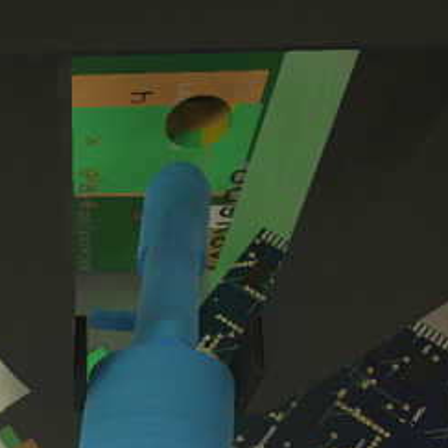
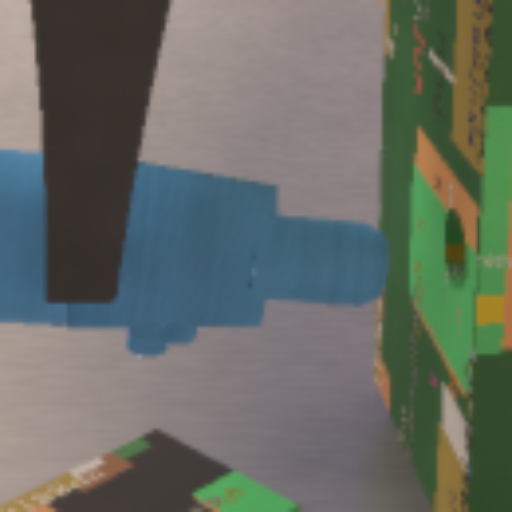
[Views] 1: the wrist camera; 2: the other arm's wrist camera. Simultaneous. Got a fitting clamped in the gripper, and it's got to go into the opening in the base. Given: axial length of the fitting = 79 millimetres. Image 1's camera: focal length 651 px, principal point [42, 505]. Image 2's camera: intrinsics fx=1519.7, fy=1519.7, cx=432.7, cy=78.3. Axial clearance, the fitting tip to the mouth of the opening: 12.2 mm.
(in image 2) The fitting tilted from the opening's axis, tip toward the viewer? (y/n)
yes
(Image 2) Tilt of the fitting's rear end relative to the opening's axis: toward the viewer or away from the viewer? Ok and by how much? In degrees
away, 2°
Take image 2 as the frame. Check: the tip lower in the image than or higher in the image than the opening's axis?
lower
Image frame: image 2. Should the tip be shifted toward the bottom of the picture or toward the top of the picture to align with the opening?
up
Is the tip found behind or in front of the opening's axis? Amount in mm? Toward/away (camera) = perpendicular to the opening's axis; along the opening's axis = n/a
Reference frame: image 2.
behind, 5.1 mm
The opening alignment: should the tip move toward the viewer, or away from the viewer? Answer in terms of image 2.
toward
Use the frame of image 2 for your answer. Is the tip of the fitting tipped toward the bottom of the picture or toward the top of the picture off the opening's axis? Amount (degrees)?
down, 9°
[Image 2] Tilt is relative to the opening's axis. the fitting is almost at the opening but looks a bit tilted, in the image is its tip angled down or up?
its tip is angled down.
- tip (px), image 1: [179, 181]
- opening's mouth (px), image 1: [198, 122]
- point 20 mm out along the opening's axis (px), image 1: [199, 199]
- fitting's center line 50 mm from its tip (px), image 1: [161, 371]
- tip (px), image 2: [382, 266]
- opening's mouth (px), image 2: [455, 250]
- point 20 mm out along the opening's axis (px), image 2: [343, 258]
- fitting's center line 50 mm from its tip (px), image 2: [94, 242]
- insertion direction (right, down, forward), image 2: [0.97, -0.04, 0.25]
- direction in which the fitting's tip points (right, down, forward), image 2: [0.97, 0.10, 0.20]
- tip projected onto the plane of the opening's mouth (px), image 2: [448, 261]
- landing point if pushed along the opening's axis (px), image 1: [178, 136]
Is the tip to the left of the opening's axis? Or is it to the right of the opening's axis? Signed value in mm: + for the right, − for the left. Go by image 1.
-4.4
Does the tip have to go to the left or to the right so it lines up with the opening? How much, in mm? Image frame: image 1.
right, 4.4 mm
